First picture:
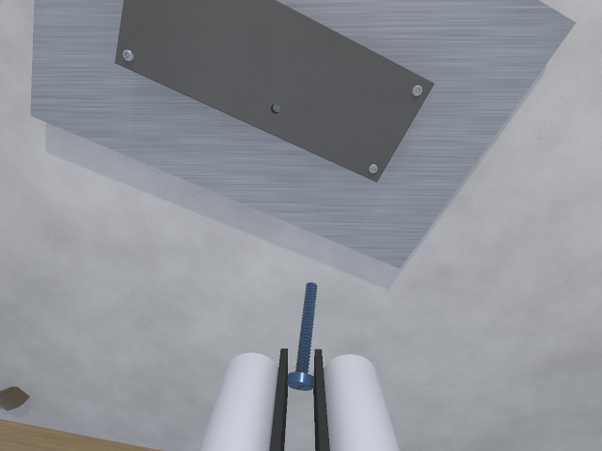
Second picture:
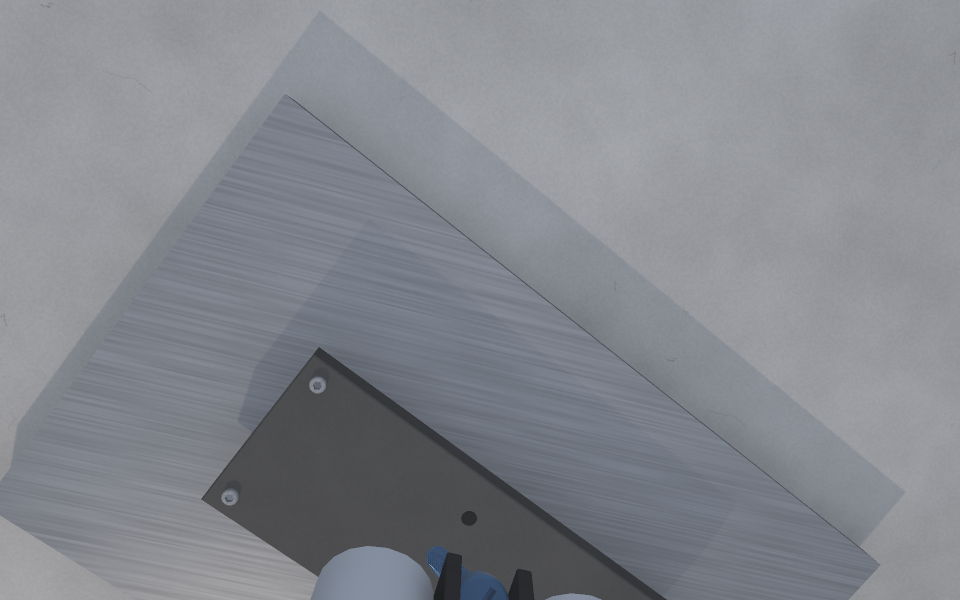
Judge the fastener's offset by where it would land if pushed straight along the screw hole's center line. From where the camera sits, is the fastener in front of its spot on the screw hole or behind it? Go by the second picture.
in front
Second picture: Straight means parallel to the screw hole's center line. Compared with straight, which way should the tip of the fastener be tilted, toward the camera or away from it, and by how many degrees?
Toward the camera, 20°
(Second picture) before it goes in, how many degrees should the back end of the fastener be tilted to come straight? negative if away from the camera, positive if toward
-20°
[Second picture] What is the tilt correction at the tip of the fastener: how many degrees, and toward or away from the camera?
20° toward the camera
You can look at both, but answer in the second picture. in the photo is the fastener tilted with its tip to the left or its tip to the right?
left
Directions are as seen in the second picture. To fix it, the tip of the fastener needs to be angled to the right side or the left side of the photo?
It needs to be angled to the right side.
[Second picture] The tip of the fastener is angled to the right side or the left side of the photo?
It is angled to the left side.
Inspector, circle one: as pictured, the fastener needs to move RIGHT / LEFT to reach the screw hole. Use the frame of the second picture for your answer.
Right
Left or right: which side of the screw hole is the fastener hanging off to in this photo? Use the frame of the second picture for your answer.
left
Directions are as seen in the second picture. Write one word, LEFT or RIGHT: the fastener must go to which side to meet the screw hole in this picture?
RIGHT
